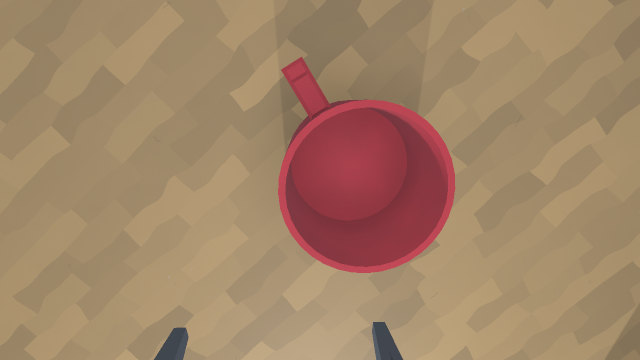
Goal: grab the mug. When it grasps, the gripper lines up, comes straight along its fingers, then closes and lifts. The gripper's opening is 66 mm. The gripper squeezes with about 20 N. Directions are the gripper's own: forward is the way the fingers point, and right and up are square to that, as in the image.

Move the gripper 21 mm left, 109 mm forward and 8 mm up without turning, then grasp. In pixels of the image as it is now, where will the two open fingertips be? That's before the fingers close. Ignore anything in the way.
(198, 162) and (310, 160)

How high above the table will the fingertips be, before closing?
34 mm

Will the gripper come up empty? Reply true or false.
false

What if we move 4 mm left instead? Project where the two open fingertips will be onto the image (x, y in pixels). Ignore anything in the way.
(176, 332) and (362, 327)

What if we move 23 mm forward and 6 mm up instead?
(199, 270) and (364, 267)

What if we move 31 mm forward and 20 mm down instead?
(213, 300) and (358, 296)

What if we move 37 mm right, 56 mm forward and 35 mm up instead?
(291, 167) and (441, 165)

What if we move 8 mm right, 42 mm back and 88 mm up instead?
(41, 187) and (527, 180)

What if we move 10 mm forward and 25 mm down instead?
(204, 348) and (363, 343)

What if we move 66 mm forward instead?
(221, 217) and (352, 215)
